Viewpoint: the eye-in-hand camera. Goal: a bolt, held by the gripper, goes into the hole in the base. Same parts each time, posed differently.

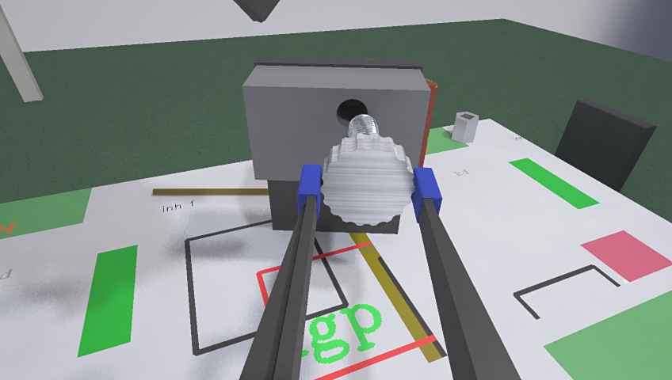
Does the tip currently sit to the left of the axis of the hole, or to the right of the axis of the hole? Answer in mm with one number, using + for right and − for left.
5.6

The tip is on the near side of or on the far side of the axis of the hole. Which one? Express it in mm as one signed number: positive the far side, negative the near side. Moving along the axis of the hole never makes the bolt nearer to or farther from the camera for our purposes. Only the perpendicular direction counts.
4.8

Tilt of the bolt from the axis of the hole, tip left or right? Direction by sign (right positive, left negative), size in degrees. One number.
0

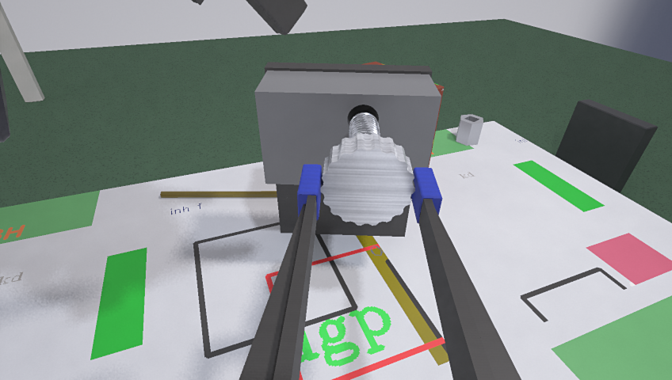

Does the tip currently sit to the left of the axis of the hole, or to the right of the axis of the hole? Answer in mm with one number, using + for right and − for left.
0.3

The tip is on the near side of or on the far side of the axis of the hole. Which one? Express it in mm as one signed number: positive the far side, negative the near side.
0.0

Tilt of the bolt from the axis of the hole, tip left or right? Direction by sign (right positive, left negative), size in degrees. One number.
0
